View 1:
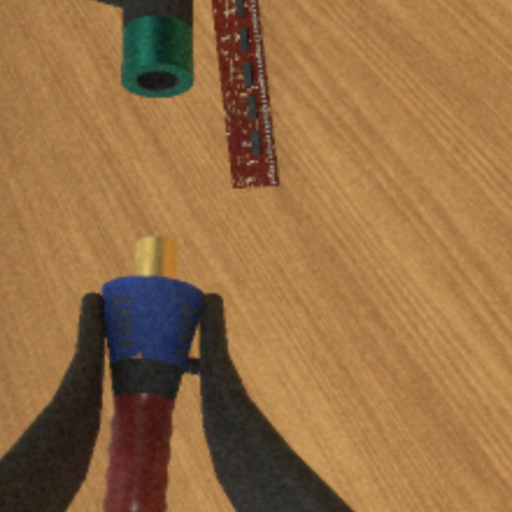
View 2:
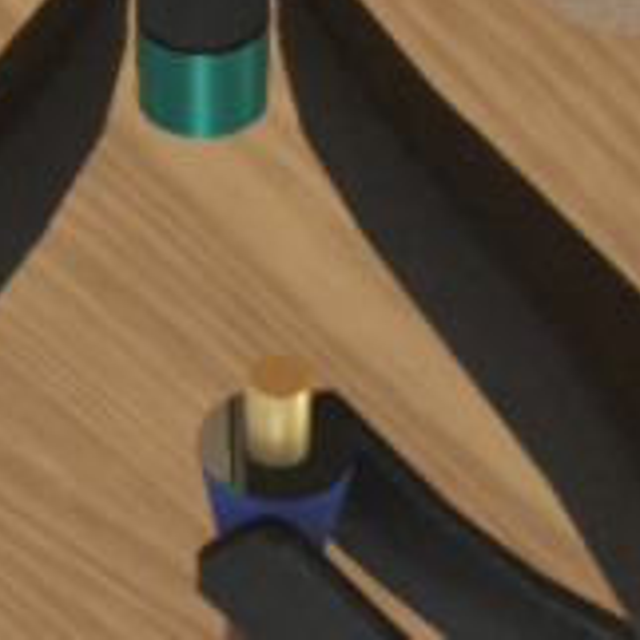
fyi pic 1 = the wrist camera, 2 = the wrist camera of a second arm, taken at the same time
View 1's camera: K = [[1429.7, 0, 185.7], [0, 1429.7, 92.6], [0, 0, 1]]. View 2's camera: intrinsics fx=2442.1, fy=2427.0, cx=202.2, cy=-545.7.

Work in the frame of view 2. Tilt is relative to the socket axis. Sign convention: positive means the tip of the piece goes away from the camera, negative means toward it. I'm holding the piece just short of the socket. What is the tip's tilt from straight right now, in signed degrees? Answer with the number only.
4
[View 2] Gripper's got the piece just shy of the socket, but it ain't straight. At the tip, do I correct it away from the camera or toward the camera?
Toward
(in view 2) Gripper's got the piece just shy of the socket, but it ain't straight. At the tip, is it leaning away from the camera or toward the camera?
Away
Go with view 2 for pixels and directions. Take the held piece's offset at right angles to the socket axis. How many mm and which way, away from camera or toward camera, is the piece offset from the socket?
1.7 mm toward the camera.
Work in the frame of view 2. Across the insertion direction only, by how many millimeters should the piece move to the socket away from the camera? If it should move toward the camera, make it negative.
+1.7 mm
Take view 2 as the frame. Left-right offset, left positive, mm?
-6.8 mm
